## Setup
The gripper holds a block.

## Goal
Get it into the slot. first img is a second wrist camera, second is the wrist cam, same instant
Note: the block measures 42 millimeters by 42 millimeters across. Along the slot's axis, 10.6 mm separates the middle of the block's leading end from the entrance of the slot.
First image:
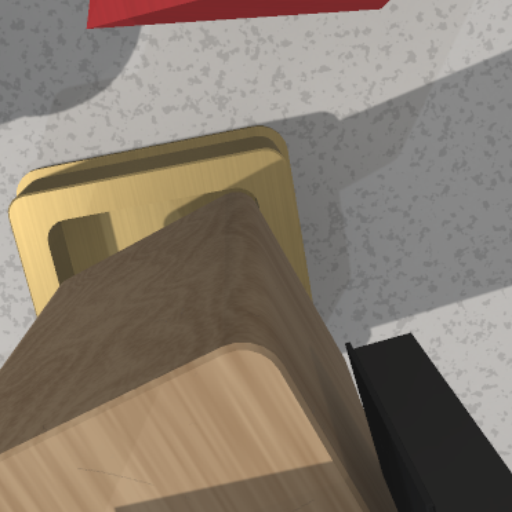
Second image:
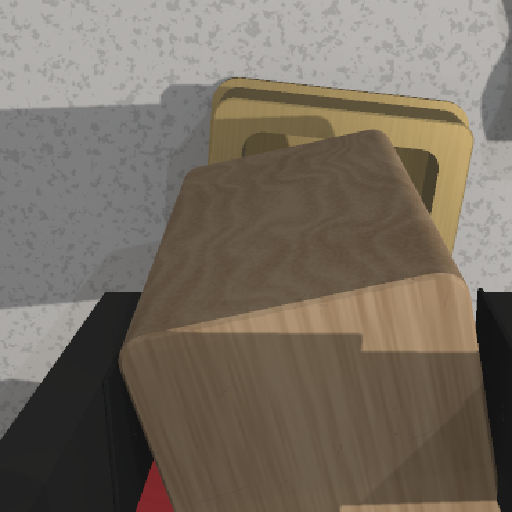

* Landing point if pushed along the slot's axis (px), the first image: (200, 305)
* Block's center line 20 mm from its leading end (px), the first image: (194, 388)
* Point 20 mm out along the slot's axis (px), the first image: (164, 353)
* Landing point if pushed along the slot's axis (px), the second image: (305, 222)
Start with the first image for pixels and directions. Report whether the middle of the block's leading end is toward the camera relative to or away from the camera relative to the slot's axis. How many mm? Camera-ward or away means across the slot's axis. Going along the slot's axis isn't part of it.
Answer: 0.4 mm away
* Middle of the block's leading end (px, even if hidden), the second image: (305, 241)
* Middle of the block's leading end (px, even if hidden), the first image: (200, 330)
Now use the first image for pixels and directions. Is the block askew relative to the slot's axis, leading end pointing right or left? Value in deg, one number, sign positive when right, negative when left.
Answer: 3
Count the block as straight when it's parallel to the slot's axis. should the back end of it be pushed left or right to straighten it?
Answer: right
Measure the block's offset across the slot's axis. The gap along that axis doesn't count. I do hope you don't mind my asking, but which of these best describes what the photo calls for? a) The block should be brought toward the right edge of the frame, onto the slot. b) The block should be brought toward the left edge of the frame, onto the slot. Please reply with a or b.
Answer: b
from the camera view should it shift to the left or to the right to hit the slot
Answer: to the left
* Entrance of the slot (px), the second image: (331, 233)
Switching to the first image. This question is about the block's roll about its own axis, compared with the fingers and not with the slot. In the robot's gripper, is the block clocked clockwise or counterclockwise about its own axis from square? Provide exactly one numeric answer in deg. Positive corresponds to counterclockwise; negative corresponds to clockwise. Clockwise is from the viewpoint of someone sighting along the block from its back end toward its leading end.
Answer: 12
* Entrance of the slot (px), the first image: (169, 302)
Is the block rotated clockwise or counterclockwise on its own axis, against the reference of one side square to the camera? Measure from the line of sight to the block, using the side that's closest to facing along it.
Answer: Counterclockwise
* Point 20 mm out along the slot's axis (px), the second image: (335, 272)
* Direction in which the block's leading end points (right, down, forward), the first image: [0.10, -0.21, 0.97]
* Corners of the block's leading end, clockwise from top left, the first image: (53, 288), (243, 186), (350, 373), (162, 459)
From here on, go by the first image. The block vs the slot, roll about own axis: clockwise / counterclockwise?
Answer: Counterclockwise
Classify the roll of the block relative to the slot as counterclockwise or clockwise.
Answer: Counterclockwise
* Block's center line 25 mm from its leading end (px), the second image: (311, 305)
